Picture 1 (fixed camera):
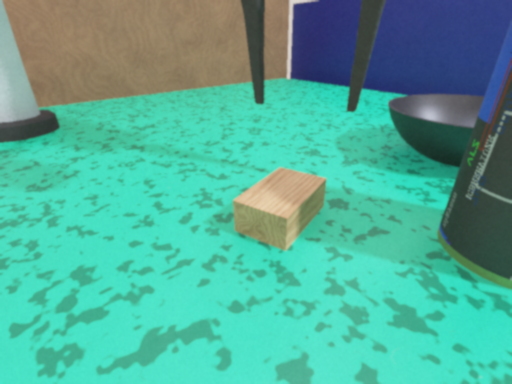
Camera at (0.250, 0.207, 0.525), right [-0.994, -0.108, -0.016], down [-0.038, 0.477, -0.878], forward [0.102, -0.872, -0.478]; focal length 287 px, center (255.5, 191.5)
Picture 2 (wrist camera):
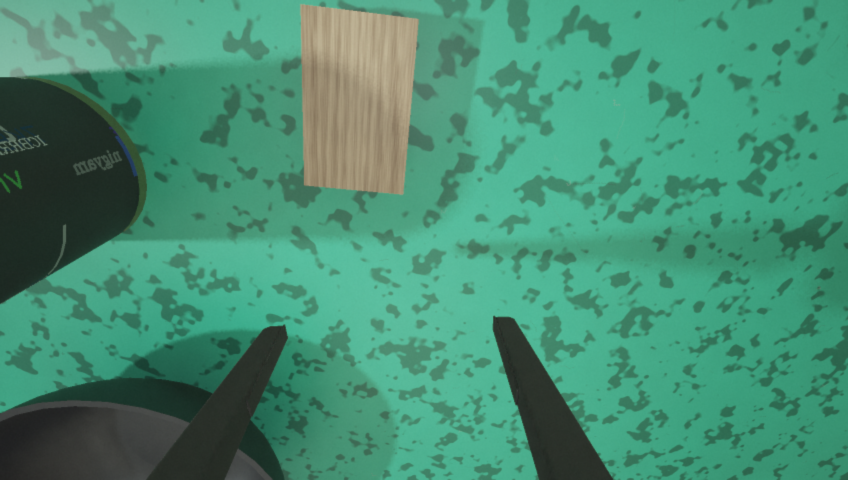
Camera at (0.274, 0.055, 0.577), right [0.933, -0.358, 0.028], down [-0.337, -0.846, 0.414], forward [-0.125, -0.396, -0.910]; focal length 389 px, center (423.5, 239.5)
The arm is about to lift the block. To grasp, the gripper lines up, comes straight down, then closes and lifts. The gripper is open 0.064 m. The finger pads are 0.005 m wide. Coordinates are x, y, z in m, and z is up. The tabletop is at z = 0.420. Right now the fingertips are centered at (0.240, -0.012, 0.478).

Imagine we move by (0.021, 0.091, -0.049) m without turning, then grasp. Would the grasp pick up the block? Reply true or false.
false

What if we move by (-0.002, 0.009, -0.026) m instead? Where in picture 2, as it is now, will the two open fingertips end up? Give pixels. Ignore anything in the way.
(289, 267) and (465, 260)

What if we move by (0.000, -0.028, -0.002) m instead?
(329, 388) and (515, 381)

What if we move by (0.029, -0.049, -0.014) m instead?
(429, 379) and (594, 372)

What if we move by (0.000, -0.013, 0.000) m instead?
(306, 361) and (504, 352)

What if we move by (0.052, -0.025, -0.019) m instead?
(463, 304) and (638, 297)

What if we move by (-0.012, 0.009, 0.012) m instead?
(218, 346) and (449, 336)

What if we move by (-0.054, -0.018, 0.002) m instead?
(170, 421) and (357, 413)
